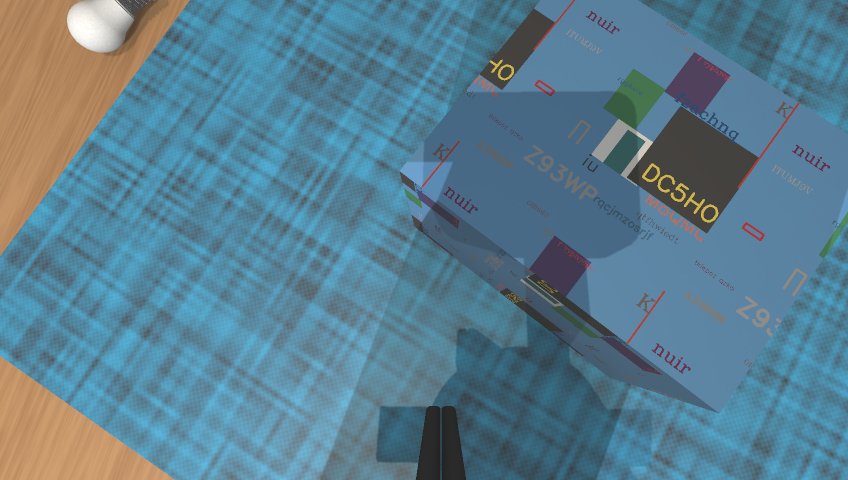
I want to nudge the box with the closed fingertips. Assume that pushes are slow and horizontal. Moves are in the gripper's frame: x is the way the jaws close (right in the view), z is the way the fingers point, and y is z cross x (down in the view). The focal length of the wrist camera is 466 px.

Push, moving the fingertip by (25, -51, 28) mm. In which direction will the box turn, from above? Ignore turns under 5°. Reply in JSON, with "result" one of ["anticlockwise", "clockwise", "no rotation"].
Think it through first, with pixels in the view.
The push goes from (440, 423) to (526, 214).
In the view, it goes mostly up.
The center of mass is at (594, 201). Projected to the push's height, it's at (627, 175).
The push's line passes left of the center of mass.
Pushing up, left of the center of mass, turns it clockwise.
Answer: {"result": "clockwise"}
